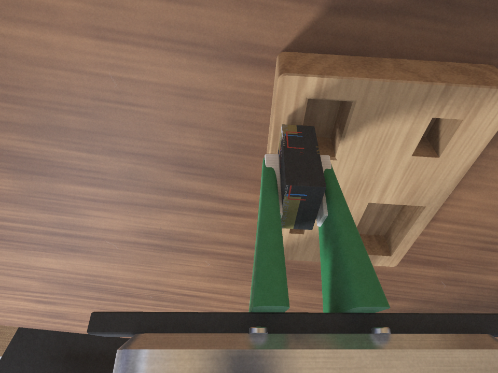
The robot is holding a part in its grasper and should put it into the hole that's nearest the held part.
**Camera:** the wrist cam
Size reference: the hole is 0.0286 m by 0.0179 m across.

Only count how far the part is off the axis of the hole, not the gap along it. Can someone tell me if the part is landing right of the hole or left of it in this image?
It's landing left of it.
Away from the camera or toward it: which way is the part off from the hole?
away
